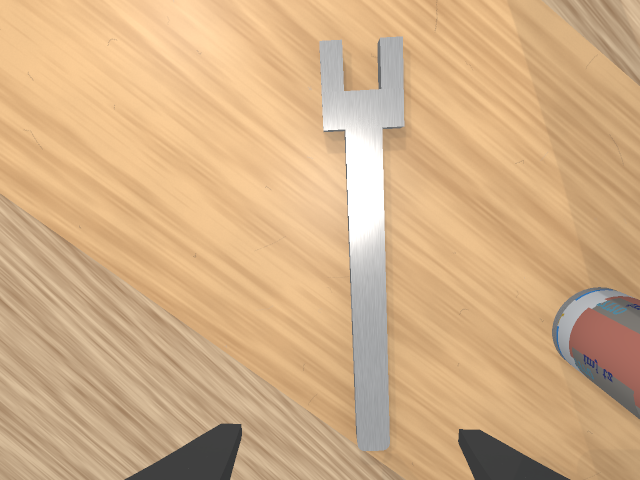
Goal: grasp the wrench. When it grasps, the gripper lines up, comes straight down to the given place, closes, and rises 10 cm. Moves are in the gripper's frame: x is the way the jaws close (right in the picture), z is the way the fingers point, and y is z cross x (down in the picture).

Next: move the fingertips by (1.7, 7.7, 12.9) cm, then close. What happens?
It swings in the fingers, since they grip too far from its center of mass.
